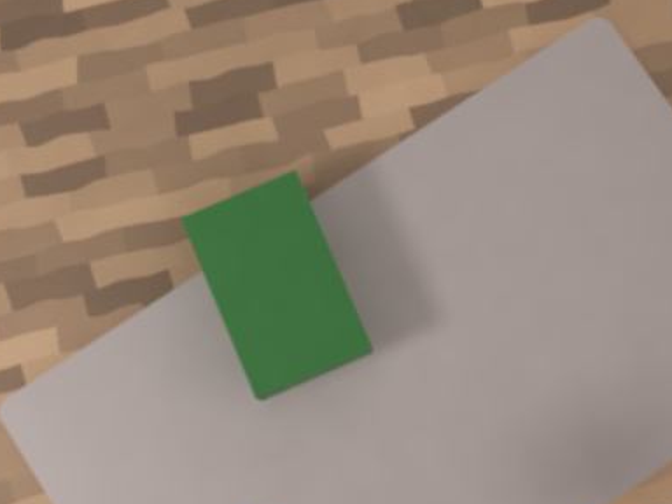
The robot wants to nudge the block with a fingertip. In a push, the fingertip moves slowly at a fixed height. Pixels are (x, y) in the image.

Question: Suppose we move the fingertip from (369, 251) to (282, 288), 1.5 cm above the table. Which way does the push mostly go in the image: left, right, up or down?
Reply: left

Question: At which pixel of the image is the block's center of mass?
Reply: (278, 287)

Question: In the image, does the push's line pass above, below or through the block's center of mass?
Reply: Through it

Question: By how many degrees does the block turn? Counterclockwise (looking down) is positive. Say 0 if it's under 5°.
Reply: 0
